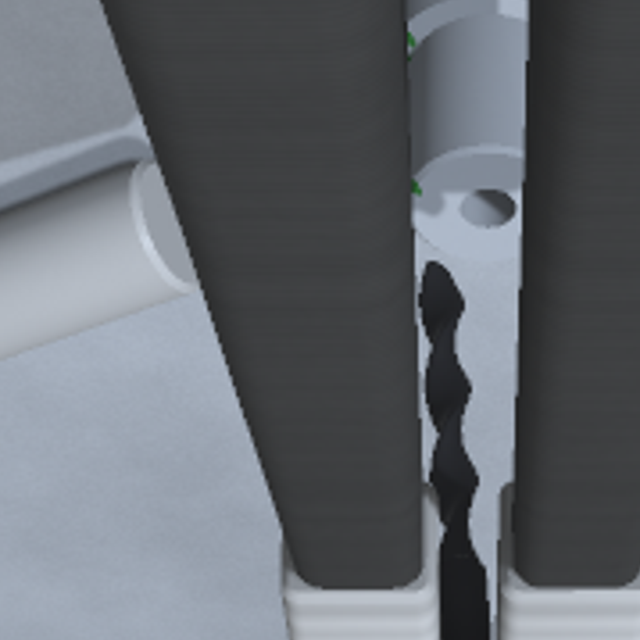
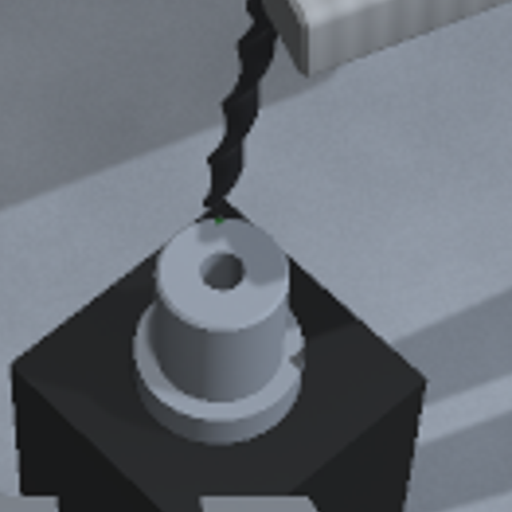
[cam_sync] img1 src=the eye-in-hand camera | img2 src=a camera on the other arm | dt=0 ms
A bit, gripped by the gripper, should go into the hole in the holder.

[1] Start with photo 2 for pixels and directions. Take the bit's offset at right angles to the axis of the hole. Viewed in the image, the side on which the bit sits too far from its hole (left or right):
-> Left
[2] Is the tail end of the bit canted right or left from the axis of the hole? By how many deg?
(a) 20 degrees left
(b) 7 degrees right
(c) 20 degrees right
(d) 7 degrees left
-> b
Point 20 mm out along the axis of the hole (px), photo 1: (488, 422)
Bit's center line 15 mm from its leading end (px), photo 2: (241, 102)
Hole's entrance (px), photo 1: (488, 208)
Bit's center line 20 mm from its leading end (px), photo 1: (454, 478)
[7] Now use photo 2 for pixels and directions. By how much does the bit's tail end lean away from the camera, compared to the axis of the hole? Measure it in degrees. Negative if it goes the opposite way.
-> 0
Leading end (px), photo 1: (440, 275)
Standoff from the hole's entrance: 0.0071 m
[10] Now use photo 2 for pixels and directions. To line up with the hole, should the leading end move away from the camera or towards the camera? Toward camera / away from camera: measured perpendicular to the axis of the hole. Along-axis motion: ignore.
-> Towards
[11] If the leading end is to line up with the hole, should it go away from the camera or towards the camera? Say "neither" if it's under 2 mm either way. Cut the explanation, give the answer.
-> Towards
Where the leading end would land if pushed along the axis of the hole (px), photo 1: (440, 202)
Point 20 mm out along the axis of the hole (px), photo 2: (228, 146)
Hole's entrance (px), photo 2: (222, 271)
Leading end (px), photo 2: (215, 197)
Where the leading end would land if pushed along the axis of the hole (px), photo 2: (214, 239)
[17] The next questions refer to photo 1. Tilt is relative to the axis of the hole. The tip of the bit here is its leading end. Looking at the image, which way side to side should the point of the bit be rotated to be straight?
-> Right
